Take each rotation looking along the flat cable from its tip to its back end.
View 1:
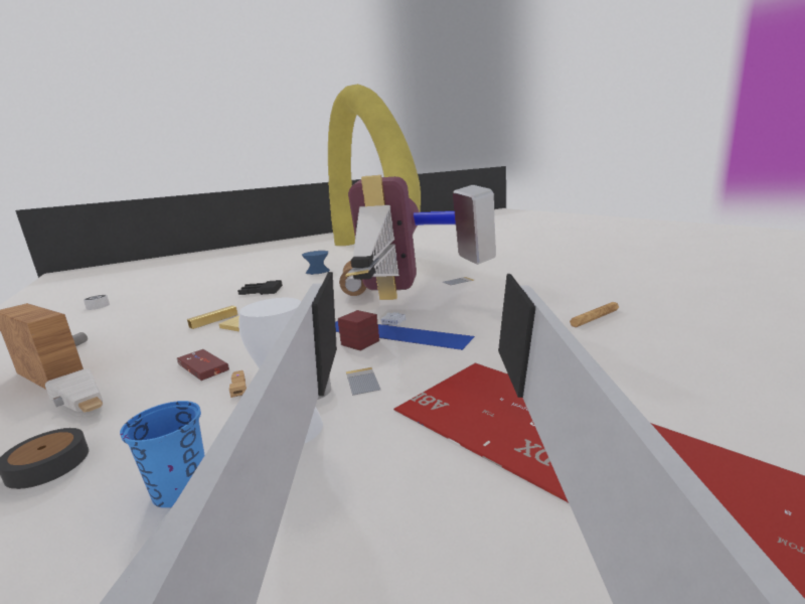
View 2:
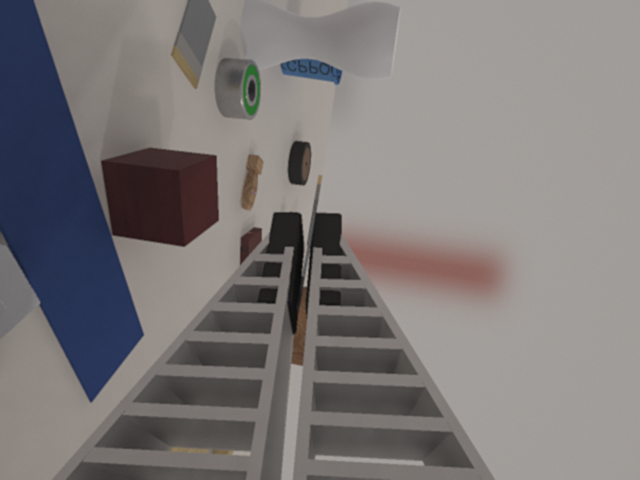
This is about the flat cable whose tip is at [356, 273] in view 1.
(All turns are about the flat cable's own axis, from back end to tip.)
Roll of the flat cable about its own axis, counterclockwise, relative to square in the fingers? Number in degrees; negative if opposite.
9
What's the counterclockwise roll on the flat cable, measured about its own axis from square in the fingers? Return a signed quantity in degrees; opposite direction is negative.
9
